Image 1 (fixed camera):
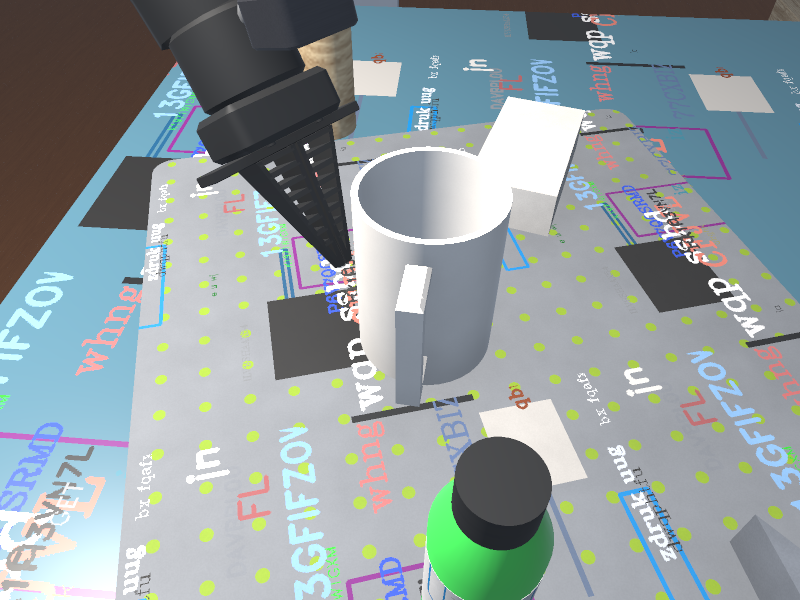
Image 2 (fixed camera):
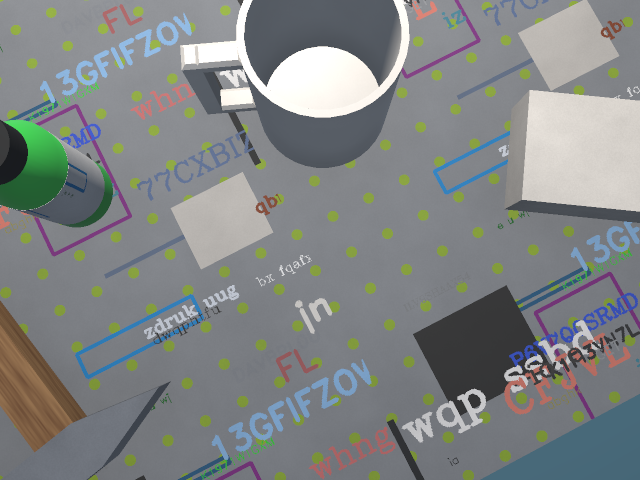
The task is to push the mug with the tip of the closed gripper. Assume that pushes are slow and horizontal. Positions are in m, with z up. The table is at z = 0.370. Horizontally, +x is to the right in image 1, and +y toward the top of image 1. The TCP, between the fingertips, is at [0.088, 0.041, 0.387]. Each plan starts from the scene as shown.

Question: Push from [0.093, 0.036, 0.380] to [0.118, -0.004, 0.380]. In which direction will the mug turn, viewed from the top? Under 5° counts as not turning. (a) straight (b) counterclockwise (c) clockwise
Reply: b

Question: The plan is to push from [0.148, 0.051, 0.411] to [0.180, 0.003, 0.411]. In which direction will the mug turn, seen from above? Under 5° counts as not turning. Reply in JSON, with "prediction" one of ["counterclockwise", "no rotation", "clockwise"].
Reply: {"prediction": "clockwise"}

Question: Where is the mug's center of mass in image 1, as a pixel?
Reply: [425, 286]

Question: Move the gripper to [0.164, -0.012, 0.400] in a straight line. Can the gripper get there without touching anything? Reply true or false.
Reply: false

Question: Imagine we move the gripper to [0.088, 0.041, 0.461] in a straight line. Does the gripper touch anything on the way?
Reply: No
